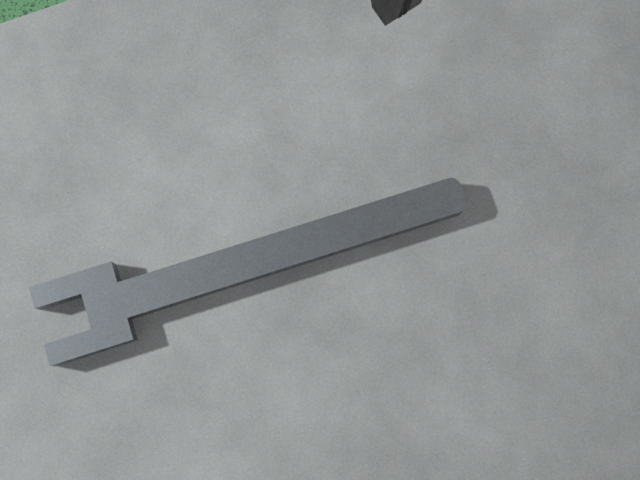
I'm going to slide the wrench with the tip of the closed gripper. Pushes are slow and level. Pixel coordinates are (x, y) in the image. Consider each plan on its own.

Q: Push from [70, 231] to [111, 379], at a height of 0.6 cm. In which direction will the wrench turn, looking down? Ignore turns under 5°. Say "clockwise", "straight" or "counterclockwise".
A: counterclockwise

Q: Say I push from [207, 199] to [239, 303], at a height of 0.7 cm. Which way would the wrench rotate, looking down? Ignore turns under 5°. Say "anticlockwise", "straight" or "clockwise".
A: anticlockwise

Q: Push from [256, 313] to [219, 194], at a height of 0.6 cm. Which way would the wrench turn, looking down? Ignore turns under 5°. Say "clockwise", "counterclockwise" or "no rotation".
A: counterclockwise
